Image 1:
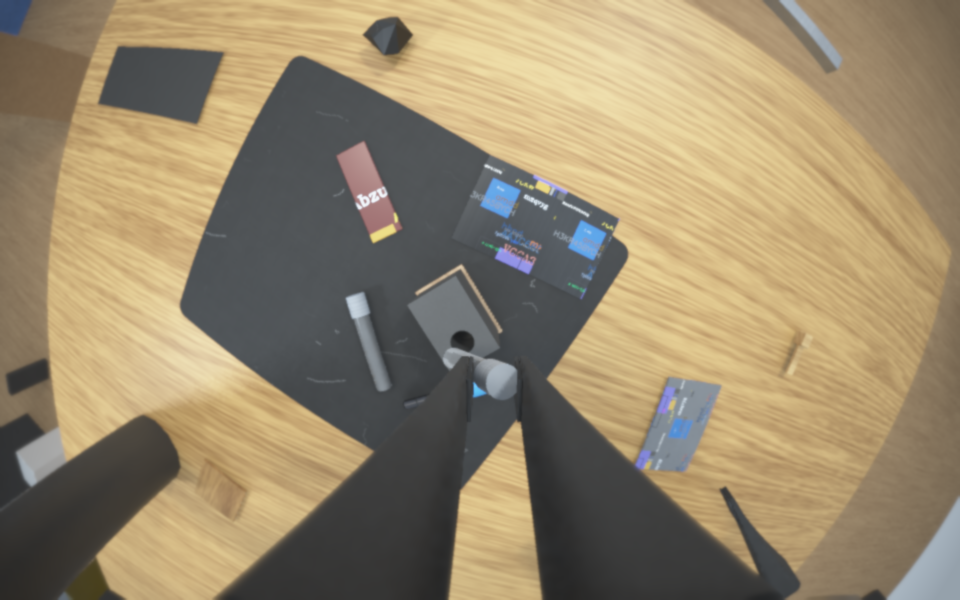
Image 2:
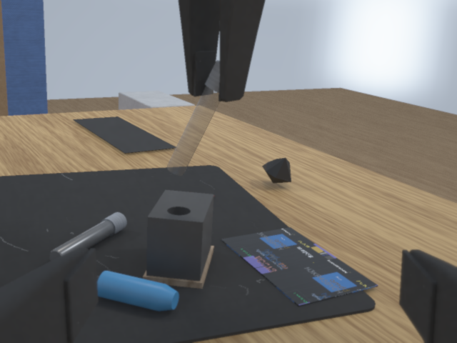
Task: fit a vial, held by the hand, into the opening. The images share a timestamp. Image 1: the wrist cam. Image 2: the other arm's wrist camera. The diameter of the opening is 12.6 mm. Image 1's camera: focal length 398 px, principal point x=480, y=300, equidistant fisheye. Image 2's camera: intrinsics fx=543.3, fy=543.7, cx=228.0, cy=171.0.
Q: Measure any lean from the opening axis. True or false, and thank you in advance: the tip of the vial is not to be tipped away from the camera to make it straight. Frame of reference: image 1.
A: True
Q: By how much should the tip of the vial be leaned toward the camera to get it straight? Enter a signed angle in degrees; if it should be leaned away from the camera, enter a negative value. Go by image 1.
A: 17°
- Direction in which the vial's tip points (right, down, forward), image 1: [-0.32, 0.01, 0.95]
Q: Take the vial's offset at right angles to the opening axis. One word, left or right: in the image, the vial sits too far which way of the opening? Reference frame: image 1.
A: left
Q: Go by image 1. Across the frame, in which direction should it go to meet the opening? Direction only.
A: right
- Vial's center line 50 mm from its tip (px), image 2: x=216, y=87
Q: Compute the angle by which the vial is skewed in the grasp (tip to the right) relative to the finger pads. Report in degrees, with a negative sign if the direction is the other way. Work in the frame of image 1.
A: -20
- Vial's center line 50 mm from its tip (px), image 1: x=490, y=376
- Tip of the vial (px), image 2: x=174, y=171
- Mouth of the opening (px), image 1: x=462, y=342
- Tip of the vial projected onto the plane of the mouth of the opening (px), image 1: x=456, y=343
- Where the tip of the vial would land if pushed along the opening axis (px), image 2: x=173, y=209
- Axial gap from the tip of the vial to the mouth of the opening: 22 mm
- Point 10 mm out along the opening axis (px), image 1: x=461, y=348
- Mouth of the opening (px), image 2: x=178, y=210
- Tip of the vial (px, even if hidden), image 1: x=452, y=357
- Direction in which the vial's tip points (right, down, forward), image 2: [-0.45, 0.84, 0.32]
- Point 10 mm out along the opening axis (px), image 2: x=179, y=193
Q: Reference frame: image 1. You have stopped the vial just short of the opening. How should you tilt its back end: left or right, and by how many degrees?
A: Left, 17°
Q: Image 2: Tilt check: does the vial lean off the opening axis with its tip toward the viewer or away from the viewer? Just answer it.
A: Away
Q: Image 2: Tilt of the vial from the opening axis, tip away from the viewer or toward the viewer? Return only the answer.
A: Away
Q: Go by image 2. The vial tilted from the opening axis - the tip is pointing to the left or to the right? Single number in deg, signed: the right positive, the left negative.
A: -23
